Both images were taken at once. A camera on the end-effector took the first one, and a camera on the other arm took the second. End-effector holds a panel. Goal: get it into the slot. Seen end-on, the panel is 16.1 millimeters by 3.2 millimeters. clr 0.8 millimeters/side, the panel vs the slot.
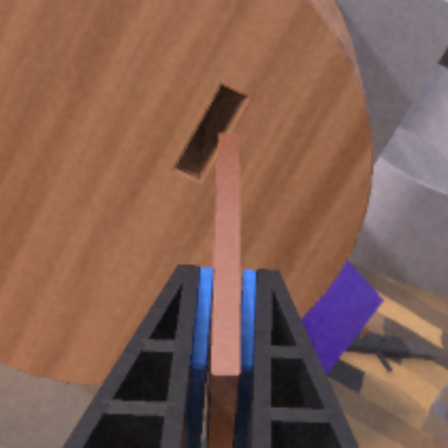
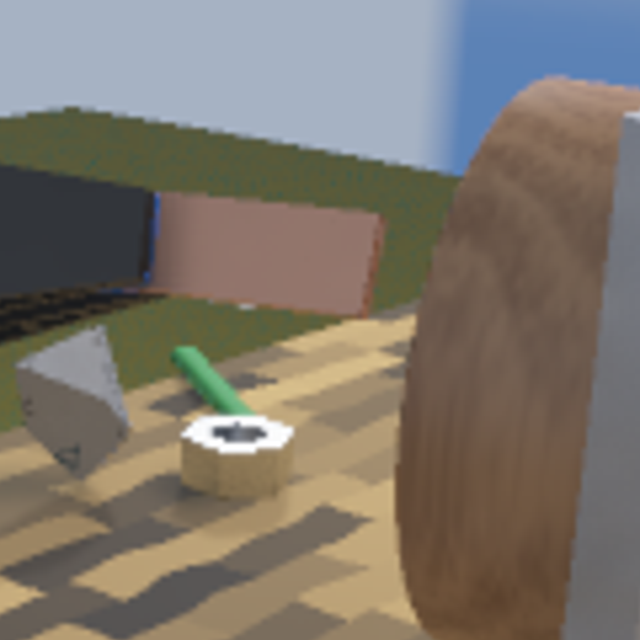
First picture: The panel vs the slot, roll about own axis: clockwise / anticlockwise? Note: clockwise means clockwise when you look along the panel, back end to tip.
Anticlockwise
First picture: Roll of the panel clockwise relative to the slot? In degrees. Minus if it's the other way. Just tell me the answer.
-24
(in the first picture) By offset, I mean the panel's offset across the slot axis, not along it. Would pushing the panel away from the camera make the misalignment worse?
No
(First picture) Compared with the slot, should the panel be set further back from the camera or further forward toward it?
Further back
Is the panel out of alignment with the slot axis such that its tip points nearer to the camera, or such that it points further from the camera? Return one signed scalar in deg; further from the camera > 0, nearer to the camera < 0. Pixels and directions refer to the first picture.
-3
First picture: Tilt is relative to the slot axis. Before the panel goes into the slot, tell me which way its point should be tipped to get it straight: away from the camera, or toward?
Away
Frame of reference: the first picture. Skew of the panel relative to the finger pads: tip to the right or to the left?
Left
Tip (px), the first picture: (226,178)
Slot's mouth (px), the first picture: (210,134)
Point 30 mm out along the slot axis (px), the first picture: (204,212)
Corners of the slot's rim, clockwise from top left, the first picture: (221,85), (247,98), (200,181), (175,169)
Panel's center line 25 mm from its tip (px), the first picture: (224,262)
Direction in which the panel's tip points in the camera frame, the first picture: [-0.11, -0.46, 0.88]
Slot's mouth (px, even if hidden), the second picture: (495,296)
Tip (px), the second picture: (374,267)
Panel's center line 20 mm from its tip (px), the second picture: (257,253)
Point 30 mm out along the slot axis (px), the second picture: (316,263)
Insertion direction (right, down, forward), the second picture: [0.91, 0.23, -0.35]
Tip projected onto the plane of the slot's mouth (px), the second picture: (489,288)
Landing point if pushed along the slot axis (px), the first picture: (228,132)
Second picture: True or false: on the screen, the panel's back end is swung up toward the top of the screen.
False
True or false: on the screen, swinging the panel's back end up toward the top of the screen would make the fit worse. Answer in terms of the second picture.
False
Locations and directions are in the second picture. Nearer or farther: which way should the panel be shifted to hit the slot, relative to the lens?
Farther
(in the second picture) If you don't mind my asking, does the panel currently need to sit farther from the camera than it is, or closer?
farther
